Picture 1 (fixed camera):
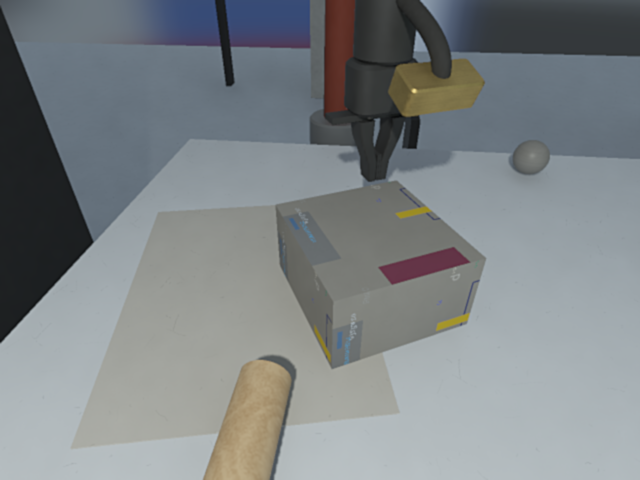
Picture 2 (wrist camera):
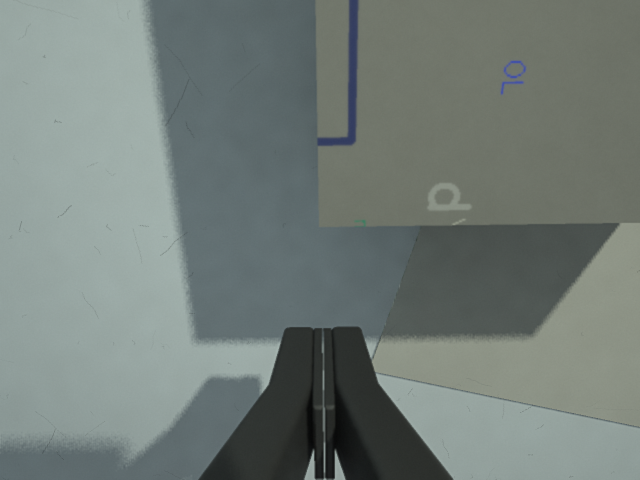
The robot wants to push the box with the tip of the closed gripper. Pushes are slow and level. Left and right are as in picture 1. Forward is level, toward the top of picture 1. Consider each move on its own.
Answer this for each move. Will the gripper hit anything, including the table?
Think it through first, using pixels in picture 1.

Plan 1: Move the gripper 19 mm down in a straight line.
Path of the gripper's tip: (372, 176) to (371, 192)
Height above the table: 50 mm to 31 mm
Nothing is in the way.
Answer: No

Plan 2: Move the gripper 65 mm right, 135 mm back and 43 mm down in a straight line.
Path of the gripper's tip: (372, 176) to (465, 299)
Height above the table: 50 mm to 7 mm
After 34 mm, a finger hits the box at (392, 181).
Answer: Yes

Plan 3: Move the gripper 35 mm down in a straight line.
Path of the gripper's tip: (372, 176) to (370, 205)
Height above the table: 50 mm to 15 mm
Nothing is in the way.
Answer: No

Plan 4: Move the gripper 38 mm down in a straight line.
Path of the gripper's tip: (372, 176) to (370, 208)
Height above the table: 50 mm to 11 mm
Nothing is in the way.
Answer: No
